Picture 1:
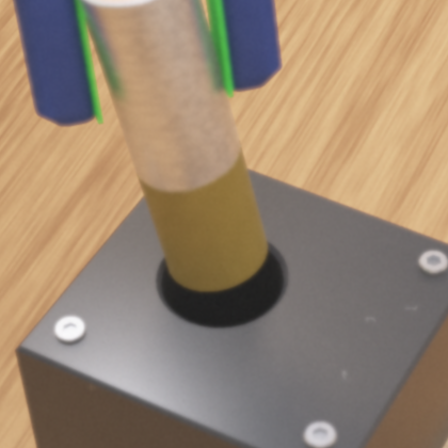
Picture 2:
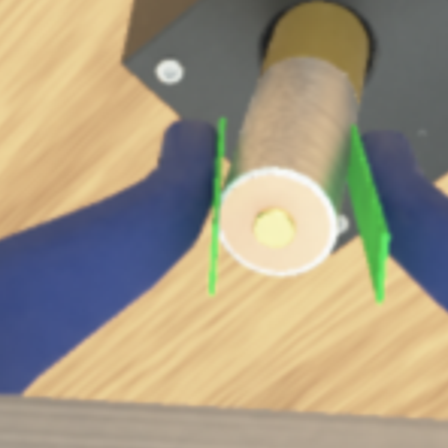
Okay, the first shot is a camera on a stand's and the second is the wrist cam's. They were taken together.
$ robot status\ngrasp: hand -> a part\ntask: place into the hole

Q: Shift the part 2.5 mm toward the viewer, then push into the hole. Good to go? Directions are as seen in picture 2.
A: Not yet. That move goes the wrong way. Swing the part's back end 7° to the right and 6° away from the viewer, pivoting on its tip. Move the part 2.5 mm away from the viewer. Then guide it straight in.
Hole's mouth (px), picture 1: (222, 277)
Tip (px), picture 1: (218, 255)
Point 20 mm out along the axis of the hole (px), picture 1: (214, 176)
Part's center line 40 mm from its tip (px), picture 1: (150, 32)
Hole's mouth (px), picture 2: (317, 53)
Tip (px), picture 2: (320, 45)
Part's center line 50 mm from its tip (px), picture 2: (275, 224)
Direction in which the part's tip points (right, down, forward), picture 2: [0.16, -0.38, 0.91]
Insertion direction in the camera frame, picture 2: [0.02, -0.46, 0.89]
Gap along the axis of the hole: 1.8 mm
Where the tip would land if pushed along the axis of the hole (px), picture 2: (320, 39)
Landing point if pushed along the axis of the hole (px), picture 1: (218, 264)
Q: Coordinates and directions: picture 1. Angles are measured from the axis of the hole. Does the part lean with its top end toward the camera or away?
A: away
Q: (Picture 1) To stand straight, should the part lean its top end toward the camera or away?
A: toward
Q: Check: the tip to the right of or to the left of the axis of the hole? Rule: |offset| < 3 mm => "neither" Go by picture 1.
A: neither
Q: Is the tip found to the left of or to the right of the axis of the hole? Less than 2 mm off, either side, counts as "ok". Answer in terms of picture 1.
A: ok
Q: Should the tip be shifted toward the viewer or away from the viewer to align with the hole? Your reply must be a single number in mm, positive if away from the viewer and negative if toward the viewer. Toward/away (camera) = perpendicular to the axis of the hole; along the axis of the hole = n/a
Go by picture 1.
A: -2.6
